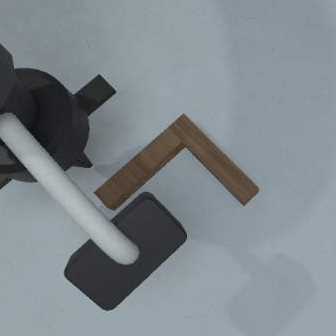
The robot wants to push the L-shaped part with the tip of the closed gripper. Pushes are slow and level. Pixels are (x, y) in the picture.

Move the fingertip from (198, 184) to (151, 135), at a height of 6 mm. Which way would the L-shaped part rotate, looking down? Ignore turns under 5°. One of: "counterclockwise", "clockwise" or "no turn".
no turn
